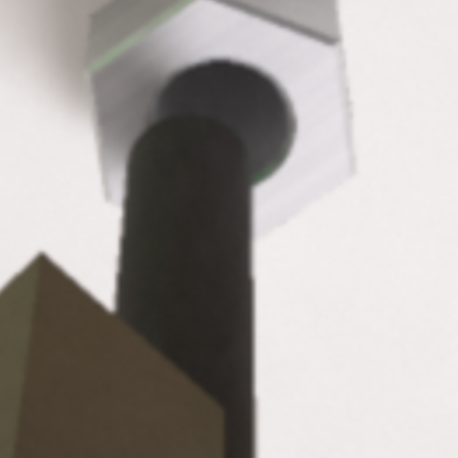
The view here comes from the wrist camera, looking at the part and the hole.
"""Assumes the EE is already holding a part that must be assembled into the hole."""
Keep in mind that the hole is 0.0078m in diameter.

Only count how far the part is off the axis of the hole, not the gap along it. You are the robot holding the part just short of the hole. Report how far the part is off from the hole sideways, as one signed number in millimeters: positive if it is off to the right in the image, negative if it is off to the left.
-1.7 mm

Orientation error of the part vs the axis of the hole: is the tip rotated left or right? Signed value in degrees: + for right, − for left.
0

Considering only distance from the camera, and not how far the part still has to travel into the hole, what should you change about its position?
Move it closer to the camera

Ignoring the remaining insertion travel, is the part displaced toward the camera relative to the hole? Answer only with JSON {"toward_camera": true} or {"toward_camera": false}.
{"toward_camera": false}

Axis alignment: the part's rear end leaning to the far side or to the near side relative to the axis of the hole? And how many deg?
0°

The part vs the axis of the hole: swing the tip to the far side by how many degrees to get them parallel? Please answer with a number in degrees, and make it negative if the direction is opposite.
0
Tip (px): [189, 171]
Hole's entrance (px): [221, 125]
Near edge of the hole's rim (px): [222, 63]
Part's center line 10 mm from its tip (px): [185, 268]
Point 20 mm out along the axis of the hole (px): [218, 326]
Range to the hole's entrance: 13.4 cm
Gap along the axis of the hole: 1.8 mm
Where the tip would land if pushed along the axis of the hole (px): [189, 155]
